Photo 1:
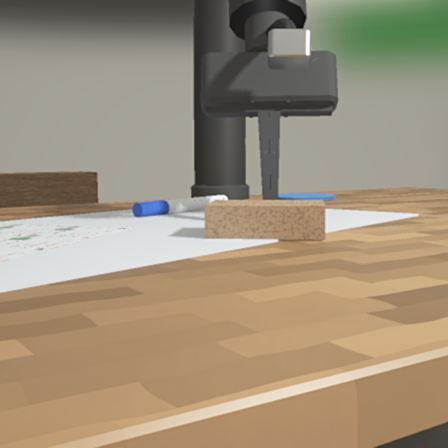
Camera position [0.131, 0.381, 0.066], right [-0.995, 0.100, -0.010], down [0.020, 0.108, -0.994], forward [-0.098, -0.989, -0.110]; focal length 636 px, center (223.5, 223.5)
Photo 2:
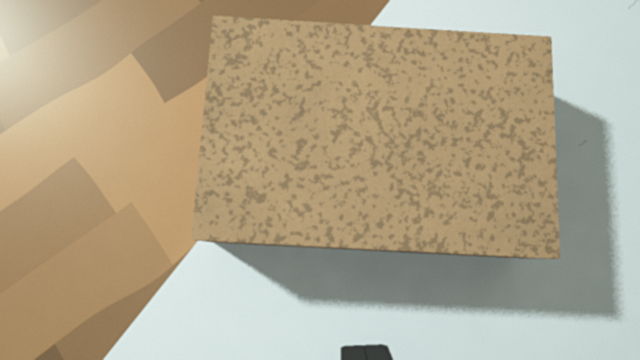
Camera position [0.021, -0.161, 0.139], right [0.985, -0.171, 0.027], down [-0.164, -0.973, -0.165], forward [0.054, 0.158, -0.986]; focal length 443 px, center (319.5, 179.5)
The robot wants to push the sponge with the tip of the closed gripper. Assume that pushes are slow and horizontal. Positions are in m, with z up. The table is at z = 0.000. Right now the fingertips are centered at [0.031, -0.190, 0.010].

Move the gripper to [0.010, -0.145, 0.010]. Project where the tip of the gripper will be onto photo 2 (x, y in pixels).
[263, 204]

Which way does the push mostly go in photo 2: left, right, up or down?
up

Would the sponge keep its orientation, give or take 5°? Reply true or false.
false

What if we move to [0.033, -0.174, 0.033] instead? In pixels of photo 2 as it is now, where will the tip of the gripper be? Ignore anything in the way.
[369, 298]

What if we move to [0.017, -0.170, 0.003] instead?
[301, 285]
